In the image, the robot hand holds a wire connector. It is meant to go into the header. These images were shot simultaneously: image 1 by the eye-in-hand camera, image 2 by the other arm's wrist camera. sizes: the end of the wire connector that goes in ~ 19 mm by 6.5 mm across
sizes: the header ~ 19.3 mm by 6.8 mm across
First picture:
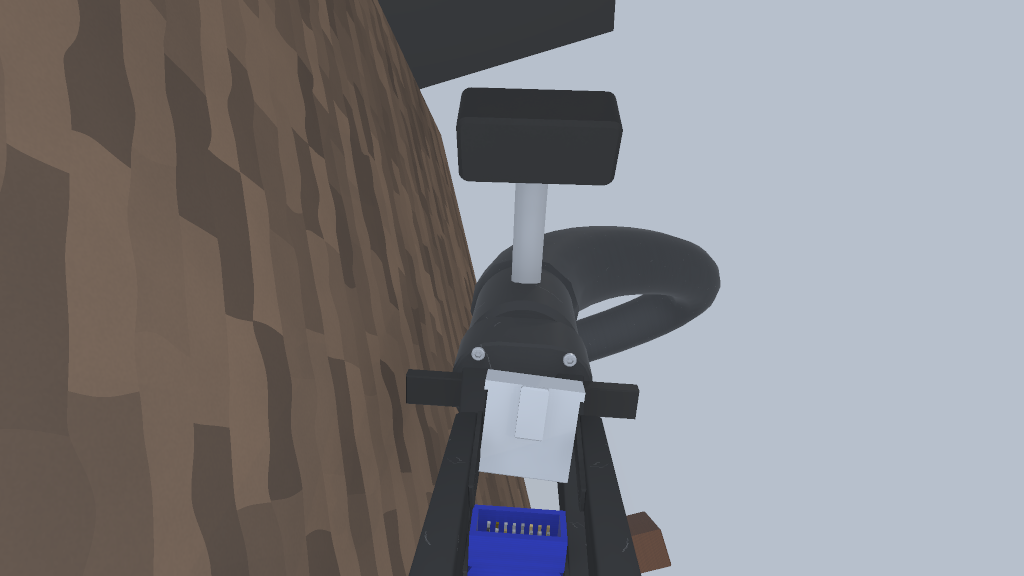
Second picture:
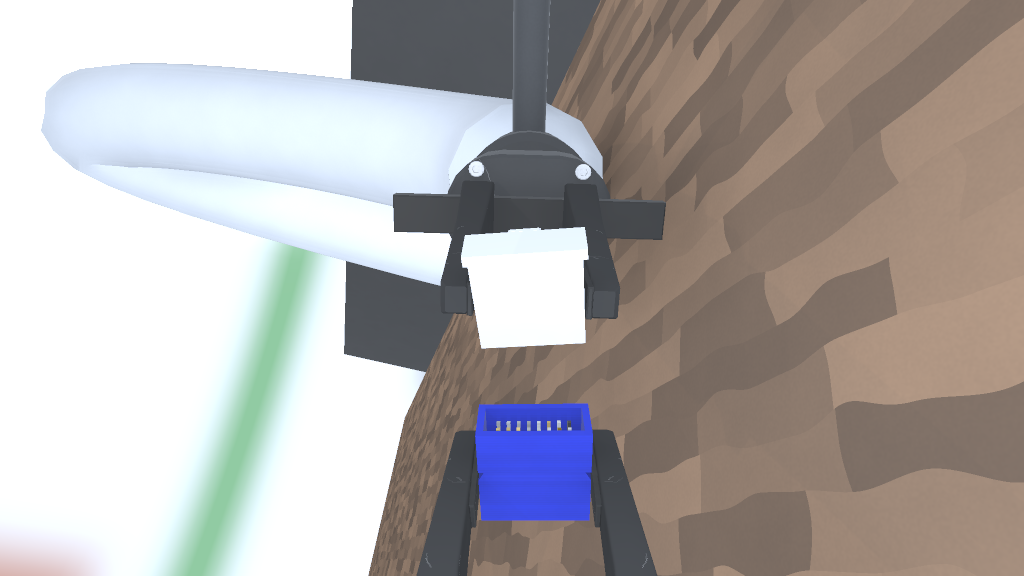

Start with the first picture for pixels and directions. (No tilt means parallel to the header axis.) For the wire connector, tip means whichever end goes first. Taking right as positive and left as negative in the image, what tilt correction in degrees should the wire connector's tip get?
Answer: 3°

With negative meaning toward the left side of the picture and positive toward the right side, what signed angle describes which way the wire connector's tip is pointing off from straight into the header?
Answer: -3°

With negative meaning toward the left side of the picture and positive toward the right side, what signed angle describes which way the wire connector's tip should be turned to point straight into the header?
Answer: +3°

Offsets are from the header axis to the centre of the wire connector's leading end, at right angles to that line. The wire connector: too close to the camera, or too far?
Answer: Too close

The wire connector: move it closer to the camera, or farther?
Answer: Farther

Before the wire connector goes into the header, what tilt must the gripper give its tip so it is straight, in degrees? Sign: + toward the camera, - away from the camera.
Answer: -11°

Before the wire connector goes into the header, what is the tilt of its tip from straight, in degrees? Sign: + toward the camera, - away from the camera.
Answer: +11°
